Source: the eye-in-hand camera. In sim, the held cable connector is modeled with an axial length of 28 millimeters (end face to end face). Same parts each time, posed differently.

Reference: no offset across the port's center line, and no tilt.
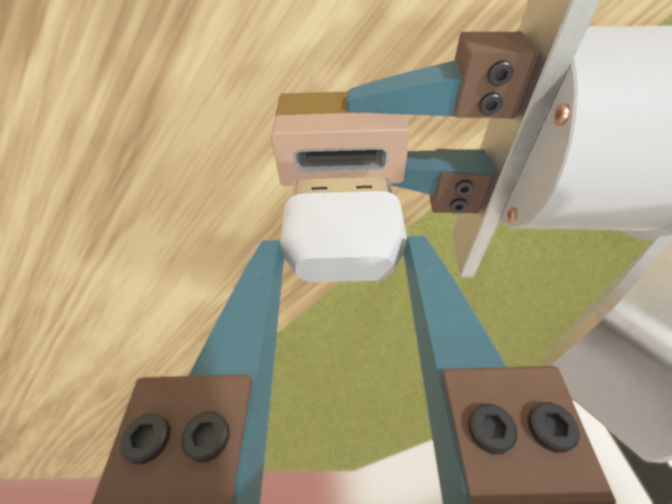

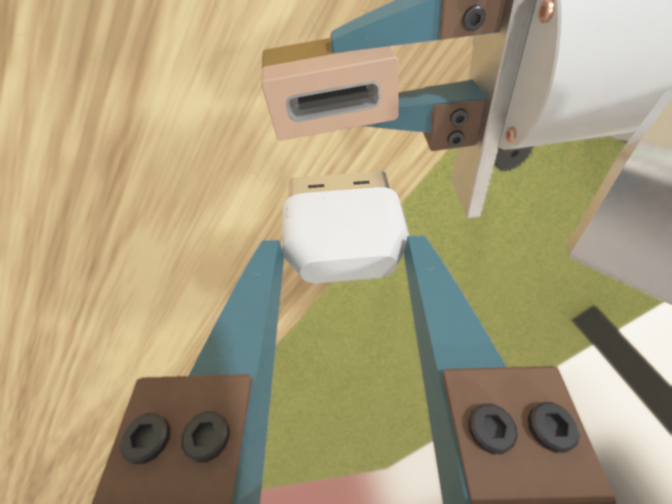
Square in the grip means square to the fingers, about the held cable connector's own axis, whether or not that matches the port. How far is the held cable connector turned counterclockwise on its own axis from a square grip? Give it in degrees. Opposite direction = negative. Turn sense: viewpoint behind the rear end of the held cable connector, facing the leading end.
0
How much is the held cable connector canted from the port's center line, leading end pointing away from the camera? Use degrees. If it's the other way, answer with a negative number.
-4
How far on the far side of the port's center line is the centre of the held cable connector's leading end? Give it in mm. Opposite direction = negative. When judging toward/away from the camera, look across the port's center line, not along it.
9.6
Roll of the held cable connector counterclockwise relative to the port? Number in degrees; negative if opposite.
-5
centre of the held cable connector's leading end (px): (337, 182)

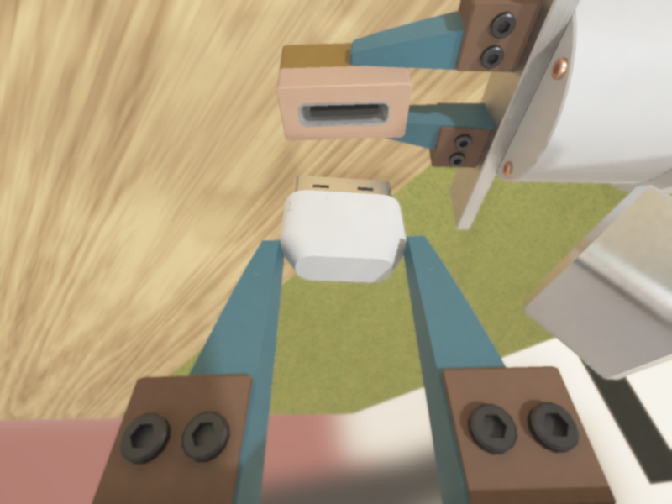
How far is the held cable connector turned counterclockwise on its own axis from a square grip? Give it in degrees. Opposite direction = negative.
-7
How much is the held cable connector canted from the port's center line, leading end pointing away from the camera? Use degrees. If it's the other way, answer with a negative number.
7
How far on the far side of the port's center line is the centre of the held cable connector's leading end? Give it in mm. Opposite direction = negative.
4.1
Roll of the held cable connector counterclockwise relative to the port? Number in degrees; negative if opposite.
-7
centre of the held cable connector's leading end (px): (341, 187)

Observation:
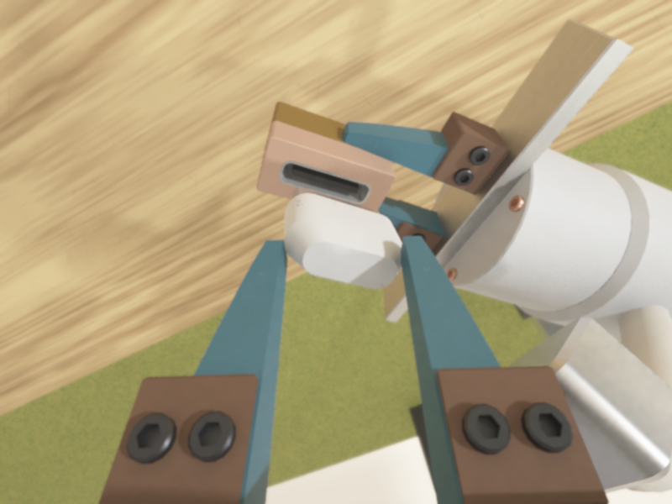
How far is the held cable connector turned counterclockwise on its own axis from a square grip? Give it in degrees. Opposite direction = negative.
-23
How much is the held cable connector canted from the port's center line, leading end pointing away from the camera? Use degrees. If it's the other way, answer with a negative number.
12
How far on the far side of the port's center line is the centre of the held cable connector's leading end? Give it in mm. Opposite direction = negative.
1.7
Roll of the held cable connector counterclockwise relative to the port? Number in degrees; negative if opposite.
-2
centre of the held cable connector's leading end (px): (336, 208)

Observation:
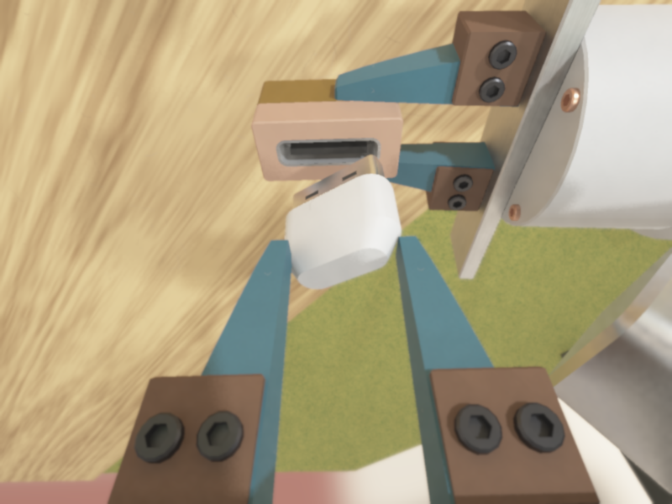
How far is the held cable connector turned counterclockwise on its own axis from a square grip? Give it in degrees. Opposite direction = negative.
31
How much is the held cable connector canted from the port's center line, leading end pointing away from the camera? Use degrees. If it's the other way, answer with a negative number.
-4
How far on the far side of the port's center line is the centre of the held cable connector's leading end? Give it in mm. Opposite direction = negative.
4.6
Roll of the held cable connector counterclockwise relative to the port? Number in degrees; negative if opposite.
31
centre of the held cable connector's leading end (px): (336, 182)

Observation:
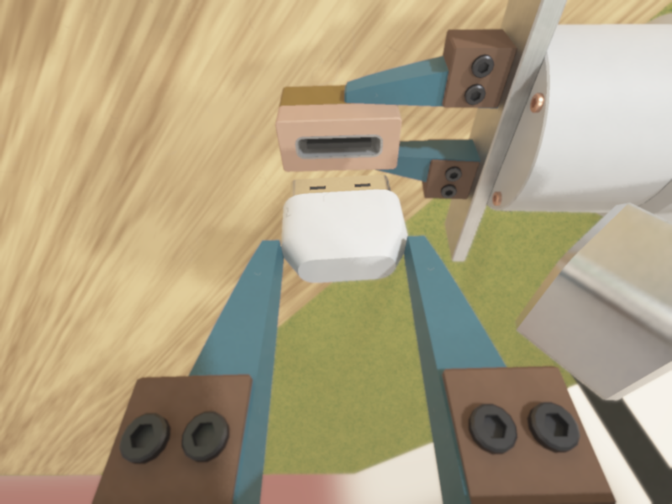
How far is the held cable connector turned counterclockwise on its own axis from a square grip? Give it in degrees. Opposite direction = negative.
0
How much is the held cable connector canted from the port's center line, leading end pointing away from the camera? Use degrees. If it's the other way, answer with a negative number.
-2
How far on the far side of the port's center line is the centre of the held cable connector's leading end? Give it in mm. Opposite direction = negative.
-3.1
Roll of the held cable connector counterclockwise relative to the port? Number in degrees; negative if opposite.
0
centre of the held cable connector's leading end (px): (339, 185)

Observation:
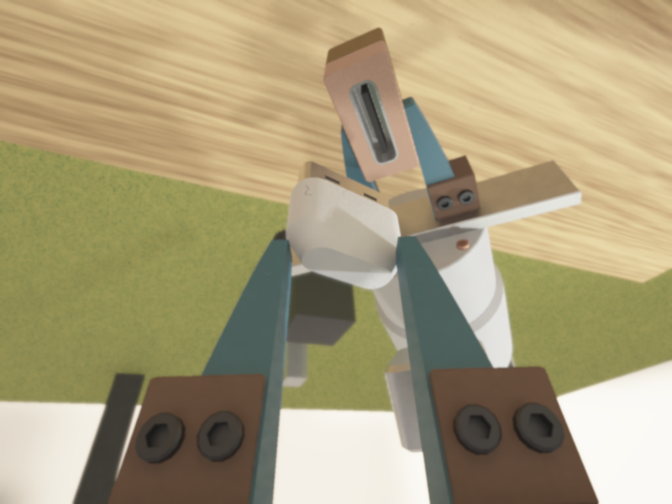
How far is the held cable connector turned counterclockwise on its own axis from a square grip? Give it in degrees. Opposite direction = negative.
-32
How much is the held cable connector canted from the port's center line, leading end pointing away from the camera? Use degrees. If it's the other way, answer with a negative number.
-4
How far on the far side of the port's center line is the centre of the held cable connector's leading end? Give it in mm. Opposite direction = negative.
4.9
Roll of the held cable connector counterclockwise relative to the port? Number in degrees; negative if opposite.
37
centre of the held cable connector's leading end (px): (345, 186)

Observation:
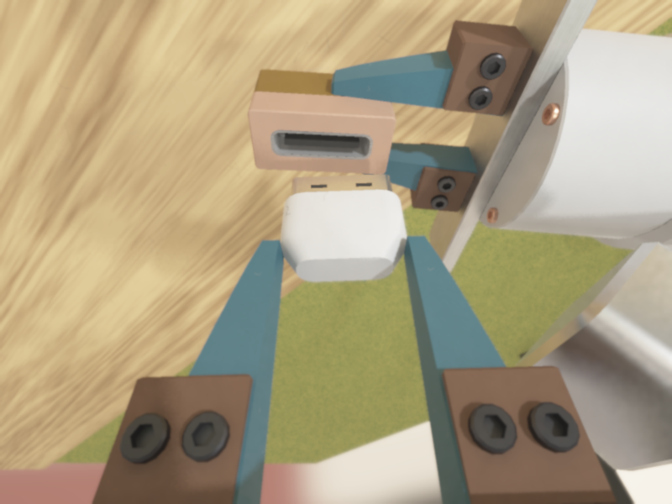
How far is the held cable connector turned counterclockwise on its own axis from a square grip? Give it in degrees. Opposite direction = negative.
0
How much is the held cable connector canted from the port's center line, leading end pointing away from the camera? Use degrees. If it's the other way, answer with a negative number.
-1
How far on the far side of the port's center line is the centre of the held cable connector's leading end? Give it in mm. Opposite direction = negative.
5.0
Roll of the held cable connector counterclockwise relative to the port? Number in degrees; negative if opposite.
5
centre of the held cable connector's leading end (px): (341, 184)
